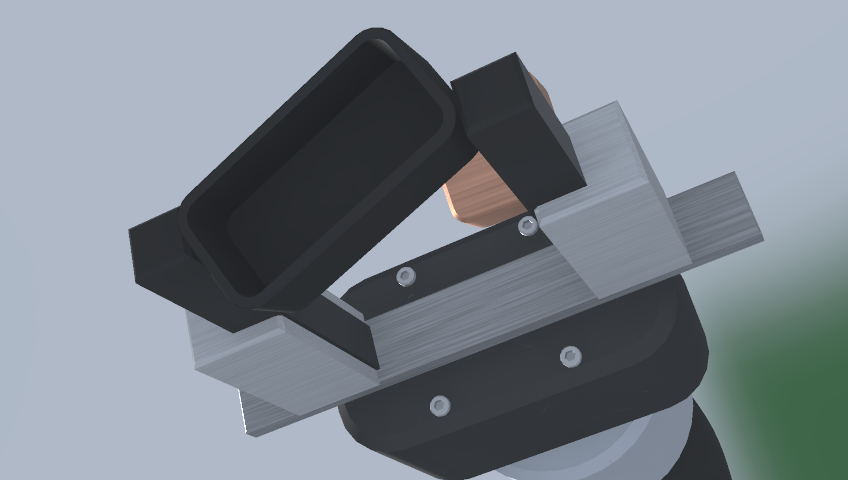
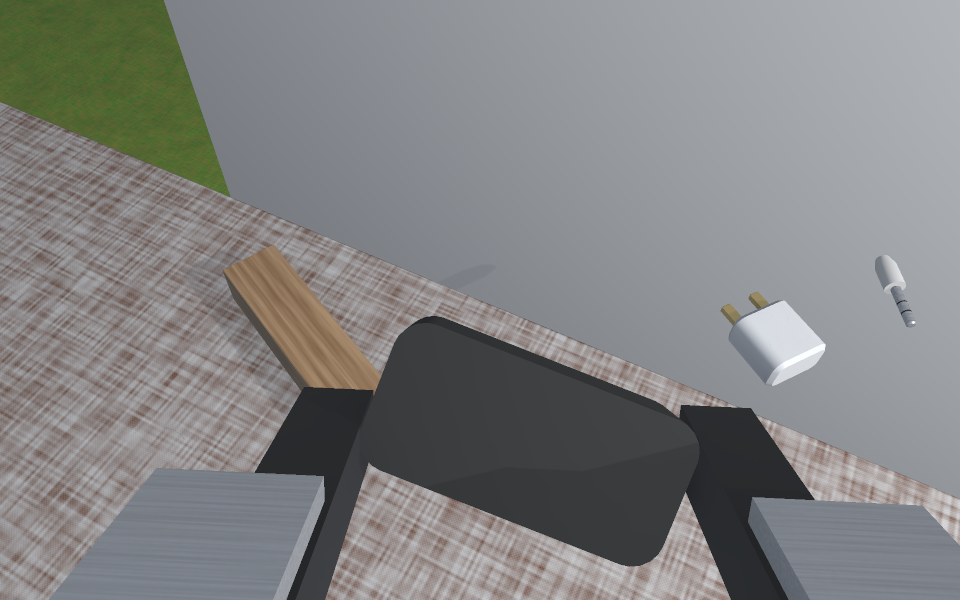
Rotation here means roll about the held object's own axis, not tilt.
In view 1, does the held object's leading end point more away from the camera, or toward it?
Toward
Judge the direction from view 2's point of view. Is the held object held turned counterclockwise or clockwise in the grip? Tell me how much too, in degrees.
Clockwise, 18.8°
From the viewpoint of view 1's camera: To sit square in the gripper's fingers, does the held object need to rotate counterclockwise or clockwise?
Clockwise
